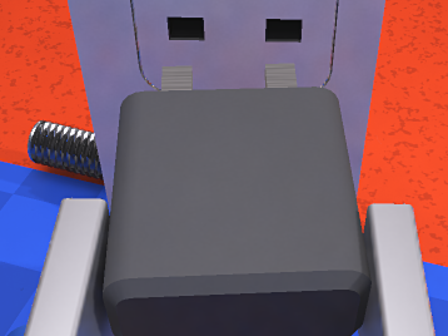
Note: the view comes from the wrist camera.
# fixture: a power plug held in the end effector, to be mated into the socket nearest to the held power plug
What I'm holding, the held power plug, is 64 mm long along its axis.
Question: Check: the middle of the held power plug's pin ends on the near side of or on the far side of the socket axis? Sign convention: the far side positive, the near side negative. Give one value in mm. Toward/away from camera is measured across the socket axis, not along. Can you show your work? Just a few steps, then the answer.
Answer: Tip at (228,70), socket at (234,29)
Gap along the axis ≈ 12.0 mm
Pushed straight in, it lands at (231,39)
Its miss has a component of 10.3 px to the far side
Scale that way ≈ 3.85 px/mm
Offset = 10.3 / 3.85 = 2.7 mm
Answer: 2.7

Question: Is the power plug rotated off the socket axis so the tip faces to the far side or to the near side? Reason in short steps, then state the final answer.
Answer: If it were straight, the power plug would be seen about 35° from end-on
It's seen about 39° from end-on
Its rear end leans 39 - 35 = 4° to the far side, so its tip points to the near side
Answer: Near side

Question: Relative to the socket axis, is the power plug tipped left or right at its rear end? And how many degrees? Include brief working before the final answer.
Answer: Tip at (228,70)
50 mm back along its center line: (236,254)
If it were straight, that would be at (215,242)
The difference has a component of 21.9 px right
At about 5.8 px/mm, that's 21.9 / 5.8 = 3.8 mm
Its rear end leans asin(3.8 / 50) = 4° that way, so its tip points left
Answer: Right, 4°

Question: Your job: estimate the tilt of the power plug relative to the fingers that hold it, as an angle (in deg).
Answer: 6°

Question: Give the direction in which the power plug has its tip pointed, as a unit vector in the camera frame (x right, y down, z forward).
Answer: [-0.06, -0.78, 0.63]

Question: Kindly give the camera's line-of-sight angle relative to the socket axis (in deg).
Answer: 32°
